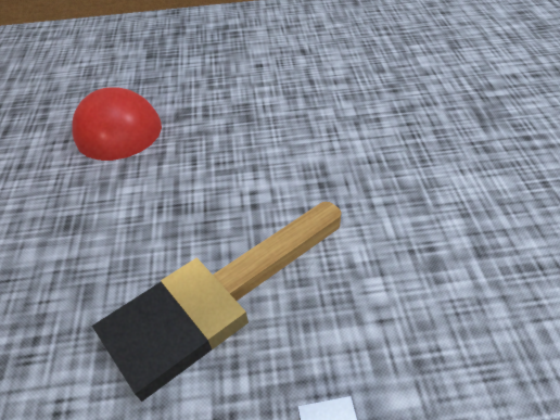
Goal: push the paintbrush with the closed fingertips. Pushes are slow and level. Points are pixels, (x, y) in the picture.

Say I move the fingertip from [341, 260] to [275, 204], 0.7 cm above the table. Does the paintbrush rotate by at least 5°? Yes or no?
Yes
